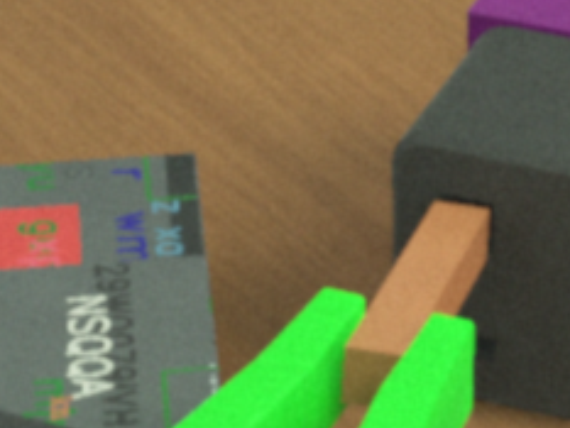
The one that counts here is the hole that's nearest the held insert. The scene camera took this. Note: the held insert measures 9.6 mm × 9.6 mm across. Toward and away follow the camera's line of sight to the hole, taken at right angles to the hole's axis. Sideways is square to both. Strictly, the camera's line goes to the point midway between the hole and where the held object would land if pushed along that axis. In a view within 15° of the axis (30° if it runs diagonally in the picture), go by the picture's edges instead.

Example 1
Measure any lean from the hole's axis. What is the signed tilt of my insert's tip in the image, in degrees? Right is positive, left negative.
-2°

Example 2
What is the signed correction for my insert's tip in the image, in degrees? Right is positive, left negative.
2°

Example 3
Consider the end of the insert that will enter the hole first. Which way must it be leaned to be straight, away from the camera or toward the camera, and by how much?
Toward the camera, 14°
